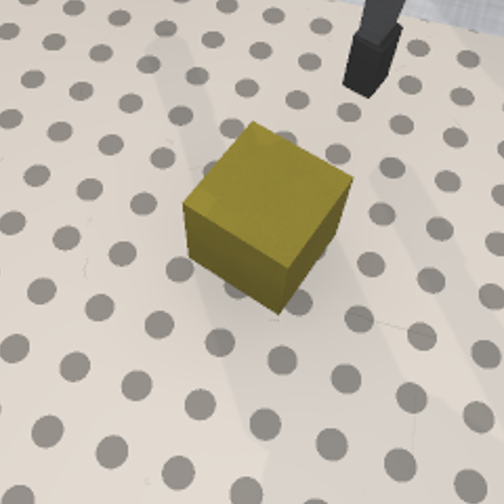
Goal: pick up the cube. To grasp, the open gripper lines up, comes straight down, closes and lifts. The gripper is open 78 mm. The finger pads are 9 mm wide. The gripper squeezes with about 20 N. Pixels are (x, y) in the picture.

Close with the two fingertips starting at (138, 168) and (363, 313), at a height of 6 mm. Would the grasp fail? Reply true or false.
false
